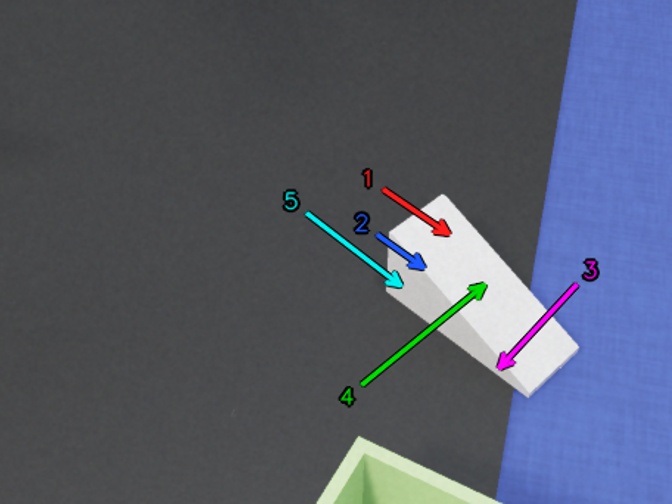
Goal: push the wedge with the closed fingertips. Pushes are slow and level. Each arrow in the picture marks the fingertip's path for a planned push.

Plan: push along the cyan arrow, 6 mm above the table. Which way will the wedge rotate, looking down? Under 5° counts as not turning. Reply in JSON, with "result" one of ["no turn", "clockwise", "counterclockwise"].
{"result": "counterclockwise"}
